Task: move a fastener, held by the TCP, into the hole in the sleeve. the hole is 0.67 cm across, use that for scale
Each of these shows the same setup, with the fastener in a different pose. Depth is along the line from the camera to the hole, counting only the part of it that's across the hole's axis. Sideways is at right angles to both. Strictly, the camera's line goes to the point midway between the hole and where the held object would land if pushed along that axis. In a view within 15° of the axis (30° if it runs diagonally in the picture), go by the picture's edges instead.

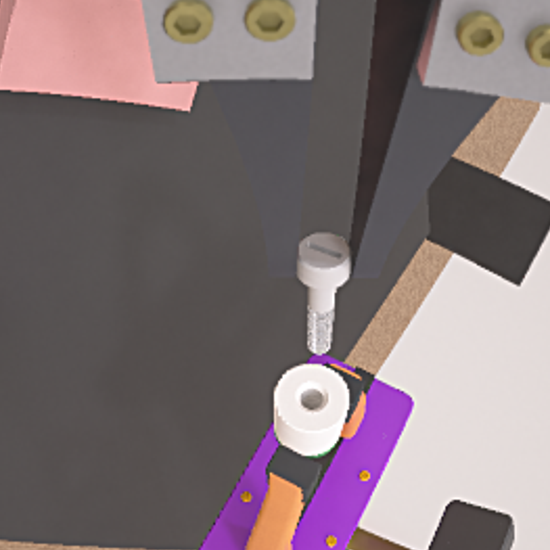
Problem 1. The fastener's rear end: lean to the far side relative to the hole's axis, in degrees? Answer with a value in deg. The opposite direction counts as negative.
5
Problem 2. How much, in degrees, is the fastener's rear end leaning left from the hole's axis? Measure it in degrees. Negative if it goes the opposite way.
3
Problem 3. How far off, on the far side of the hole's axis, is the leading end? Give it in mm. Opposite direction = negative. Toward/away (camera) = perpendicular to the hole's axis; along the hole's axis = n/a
3.8
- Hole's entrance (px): (311, 396)

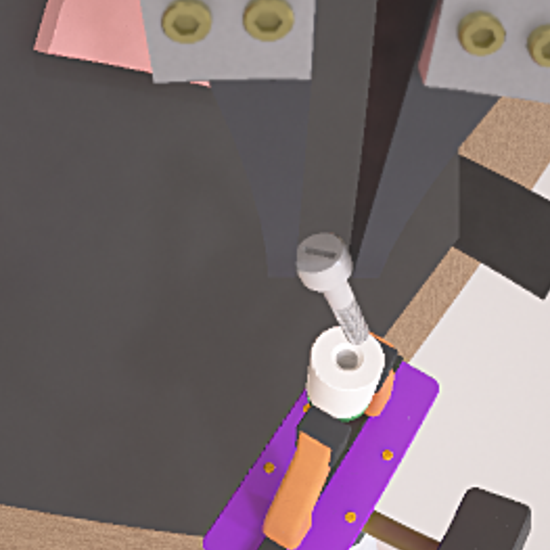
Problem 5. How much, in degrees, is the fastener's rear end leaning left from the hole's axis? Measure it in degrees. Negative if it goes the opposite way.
21
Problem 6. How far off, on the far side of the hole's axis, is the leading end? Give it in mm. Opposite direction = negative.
-5.5
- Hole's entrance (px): (347, 356)

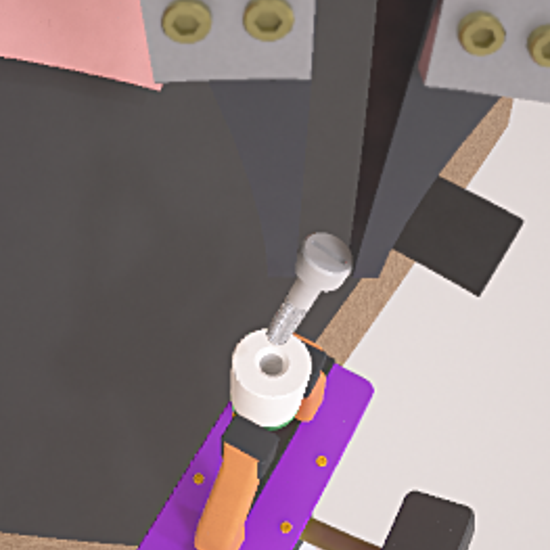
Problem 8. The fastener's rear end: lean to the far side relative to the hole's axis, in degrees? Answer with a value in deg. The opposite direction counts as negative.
3
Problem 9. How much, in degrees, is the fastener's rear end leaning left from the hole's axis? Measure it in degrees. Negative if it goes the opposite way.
-13
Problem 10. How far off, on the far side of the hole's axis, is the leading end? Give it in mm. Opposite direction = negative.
0.0
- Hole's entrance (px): (272, 361)

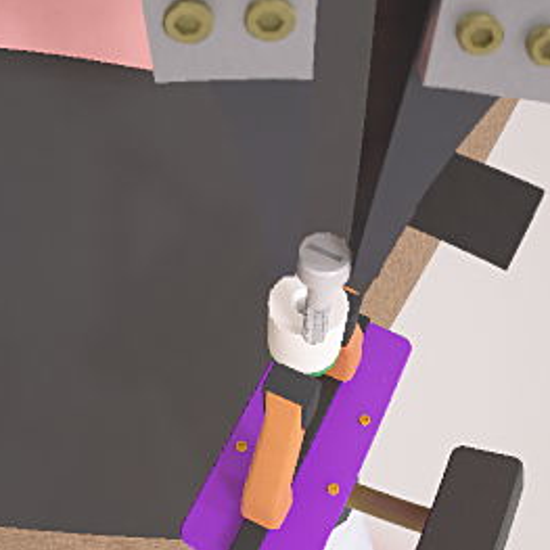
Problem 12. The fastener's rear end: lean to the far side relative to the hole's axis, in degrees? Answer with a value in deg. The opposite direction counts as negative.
0
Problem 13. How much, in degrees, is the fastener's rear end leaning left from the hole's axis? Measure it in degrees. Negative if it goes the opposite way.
0
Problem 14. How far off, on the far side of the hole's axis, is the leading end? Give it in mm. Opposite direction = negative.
-11.5
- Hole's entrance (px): (308, 302)

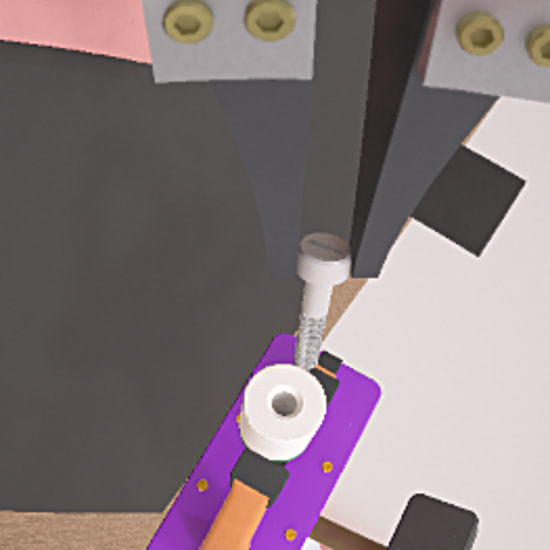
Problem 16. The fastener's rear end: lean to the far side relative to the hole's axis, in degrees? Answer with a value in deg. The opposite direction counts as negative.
19
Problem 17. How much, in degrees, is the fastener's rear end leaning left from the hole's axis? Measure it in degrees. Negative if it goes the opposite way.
8
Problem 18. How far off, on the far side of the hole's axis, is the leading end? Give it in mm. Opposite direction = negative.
7.6
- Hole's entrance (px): (284, 401)

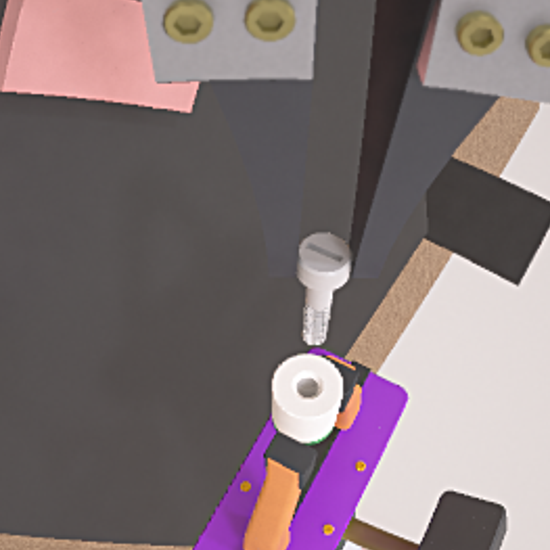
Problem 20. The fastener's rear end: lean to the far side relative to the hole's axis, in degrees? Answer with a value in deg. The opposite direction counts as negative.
0
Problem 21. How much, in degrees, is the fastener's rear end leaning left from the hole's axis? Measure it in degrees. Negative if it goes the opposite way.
0
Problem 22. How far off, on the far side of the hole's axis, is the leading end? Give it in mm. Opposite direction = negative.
0.0
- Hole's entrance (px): (307, 385)

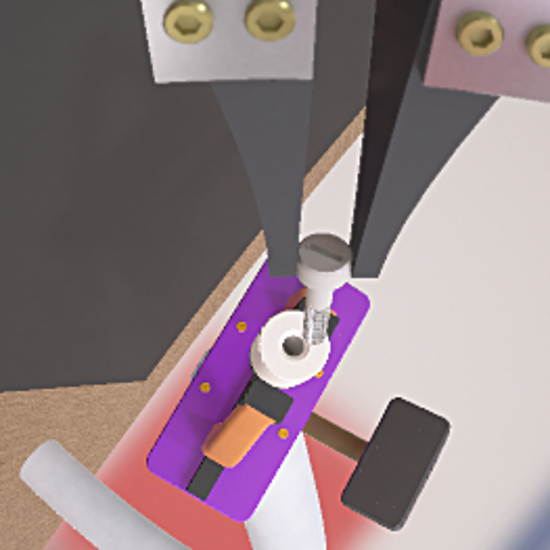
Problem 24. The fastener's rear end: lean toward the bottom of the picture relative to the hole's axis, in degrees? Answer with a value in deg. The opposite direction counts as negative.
-19
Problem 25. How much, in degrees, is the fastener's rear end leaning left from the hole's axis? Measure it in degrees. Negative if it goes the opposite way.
8
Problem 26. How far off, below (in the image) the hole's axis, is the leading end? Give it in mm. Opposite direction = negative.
2.0
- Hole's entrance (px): (294, 345)

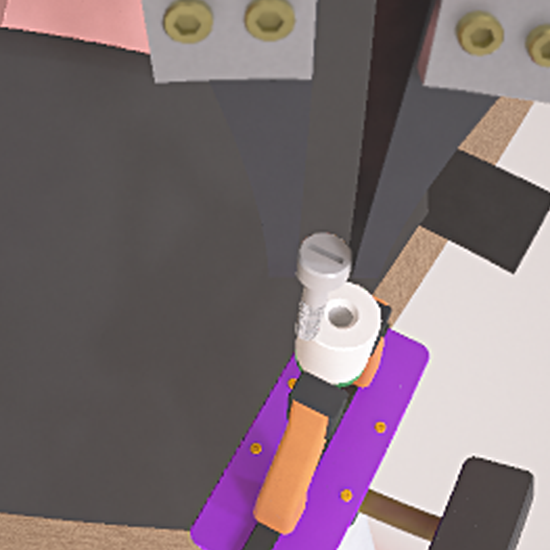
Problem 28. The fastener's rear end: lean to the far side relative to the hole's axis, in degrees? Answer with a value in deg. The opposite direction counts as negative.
-1
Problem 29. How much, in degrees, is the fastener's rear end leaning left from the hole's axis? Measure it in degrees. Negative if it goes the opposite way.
-3
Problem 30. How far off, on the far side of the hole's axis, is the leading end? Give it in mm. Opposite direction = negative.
-8.0
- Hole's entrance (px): (341, 313)
